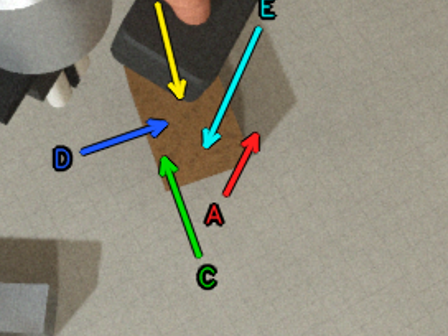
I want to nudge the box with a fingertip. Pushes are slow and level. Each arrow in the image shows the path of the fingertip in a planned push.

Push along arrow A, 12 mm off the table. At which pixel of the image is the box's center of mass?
[185, 116]

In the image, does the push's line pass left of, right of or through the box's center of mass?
Right of it

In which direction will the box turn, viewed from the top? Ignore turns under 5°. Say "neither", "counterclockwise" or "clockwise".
counterclockwise
